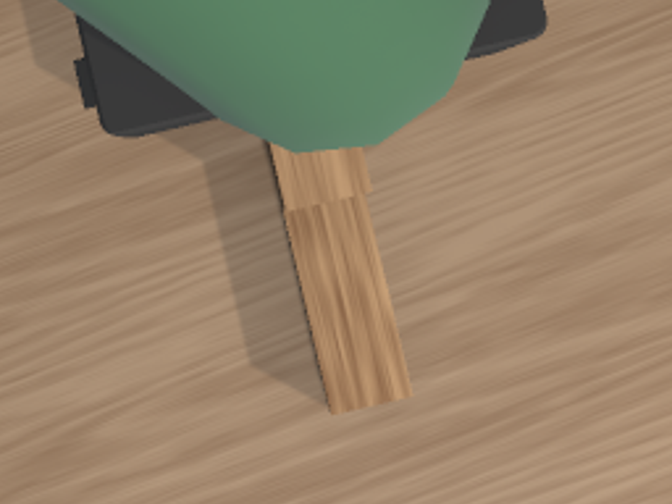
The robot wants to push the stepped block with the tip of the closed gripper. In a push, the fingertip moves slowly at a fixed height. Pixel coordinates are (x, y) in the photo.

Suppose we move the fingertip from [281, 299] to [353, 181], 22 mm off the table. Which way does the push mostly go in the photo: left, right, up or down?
up

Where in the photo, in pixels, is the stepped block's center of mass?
[328, 220]

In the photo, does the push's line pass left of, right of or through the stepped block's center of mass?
Through it

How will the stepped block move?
It slides along with almost no turn.
